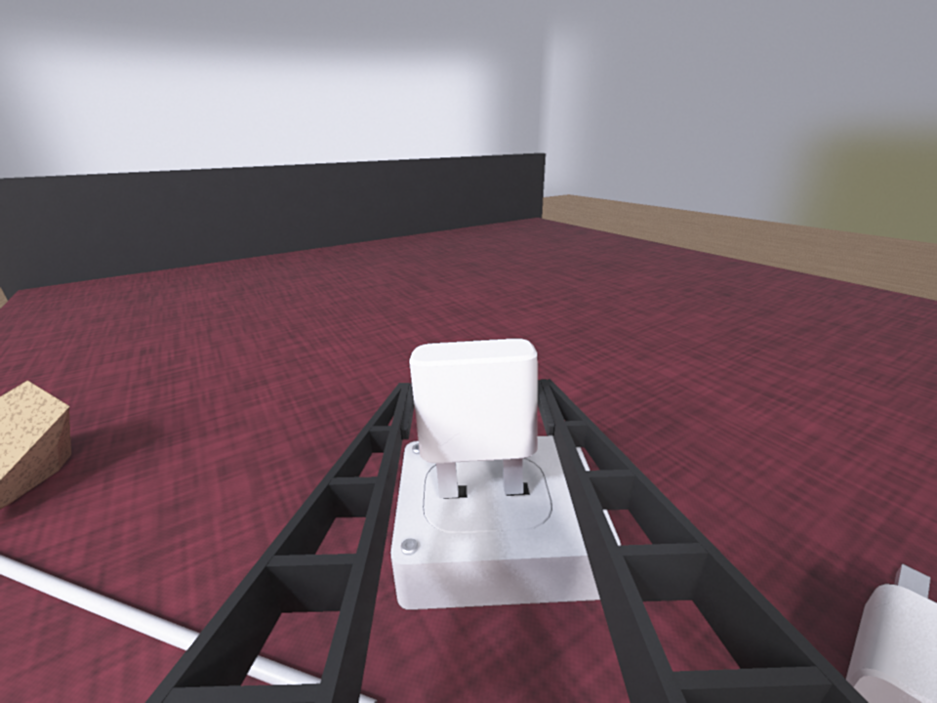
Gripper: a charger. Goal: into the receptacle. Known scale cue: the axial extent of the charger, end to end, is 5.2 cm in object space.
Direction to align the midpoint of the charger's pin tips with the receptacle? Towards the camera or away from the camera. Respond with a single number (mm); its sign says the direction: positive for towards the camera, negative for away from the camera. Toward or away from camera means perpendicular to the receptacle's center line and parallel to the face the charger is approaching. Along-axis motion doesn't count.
-4.5
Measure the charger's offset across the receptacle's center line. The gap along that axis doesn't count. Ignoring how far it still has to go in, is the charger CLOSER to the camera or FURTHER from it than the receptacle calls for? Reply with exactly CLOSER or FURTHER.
CLOSER
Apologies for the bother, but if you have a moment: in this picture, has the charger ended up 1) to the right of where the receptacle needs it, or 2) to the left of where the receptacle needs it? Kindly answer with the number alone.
2
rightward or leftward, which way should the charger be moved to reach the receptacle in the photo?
rightward
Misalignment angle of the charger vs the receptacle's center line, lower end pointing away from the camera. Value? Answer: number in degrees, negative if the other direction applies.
-8
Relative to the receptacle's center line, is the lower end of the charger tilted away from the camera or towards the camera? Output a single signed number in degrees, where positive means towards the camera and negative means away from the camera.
+8
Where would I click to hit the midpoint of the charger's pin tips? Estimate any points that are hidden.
(481,493)
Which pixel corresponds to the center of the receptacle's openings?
(486,490)
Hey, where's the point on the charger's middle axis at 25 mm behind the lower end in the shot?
(477,428)
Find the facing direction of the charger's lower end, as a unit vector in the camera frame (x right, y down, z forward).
[0.06, 0.95, 0.32]
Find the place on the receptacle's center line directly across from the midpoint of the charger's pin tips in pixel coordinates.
(486,483)
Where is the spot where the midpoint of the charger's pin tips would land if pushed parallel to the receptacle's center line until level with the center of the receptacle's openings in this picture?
(481,500)
